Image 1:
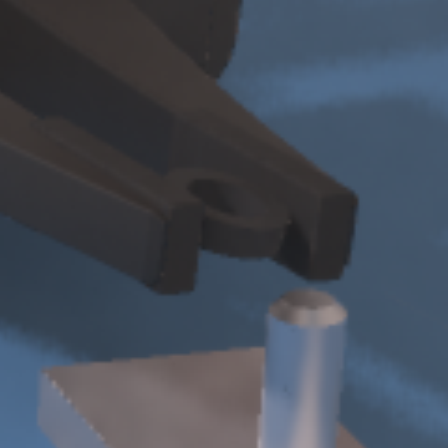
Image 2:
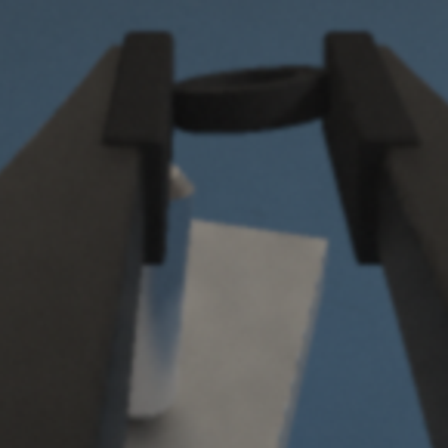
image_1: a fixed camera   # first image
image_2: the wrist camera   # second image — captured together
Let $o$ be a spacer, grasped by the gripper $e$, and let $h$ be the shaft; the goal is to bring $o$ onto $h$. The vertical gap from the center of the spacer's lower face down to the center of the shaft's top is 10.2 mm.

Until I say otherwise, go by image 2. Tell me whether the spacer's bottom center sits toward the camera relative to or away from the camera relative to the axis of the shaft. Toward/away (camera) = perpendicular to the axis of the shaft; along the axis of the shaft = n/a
toward
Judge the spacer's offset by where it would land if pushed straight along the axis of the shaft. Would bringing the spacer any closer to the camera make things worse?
Yes
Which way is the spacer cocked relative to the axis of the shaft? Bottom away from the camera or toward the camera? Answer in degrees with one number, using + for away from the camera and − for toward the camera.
-8
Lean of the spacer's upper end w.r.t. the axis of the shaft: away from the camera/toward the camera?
away
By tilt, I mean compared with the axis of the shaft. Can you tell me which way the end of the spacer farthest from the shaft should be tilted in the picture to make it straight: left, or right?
Right
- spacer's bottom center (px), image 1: (216,229)
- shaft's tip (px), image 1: (308,299)
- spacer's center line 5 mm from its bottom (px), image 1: (226,198)
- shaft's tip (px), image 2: (150,170)
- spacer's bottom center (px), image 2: (253,119)
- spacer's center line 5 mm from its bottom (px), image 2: (248,78)
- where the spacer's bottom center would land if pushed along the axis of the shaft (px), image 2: (245,198)
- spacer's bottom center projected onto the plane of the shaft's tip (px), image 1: (211,293)
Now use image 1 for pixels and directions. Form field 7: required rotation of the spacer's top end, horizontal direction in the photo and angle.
Left, 14°
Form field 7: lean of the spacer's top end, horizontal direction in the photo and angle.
Right, 14°
